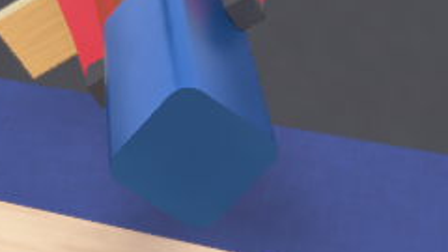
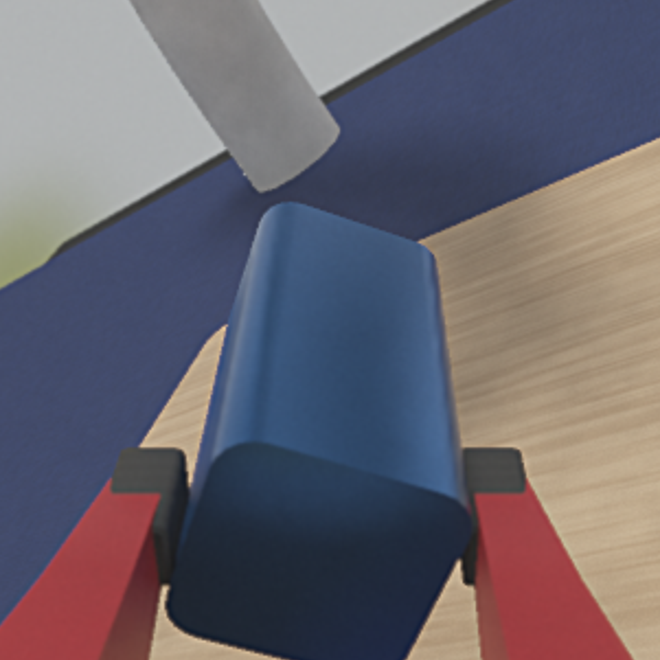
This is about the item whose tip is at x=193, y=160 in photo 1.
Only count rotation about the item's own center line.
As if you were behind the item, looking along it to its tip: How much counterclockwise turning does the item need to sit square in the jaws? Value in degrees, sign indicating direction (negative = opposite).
19.5
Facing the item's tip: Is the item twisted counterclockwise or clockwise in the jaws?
counterclockwise
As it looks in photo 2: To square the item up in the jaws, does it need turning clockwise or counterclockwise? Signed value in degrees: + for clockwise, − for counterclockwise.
-19.5
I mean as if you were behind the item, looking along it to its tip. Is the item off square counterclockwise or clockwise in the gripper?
clockwise
